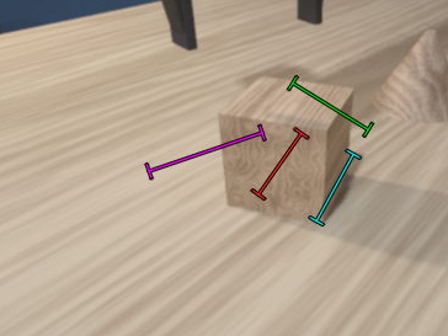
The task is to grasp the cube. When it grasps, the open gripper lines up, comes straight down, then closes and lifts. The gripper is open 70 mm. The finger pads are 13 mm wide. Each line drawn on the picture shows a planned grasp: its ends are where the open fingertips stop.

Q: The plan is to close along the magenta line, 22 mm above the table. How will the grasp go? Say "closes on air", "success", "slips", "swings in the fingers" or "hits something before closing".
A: hits something before closing
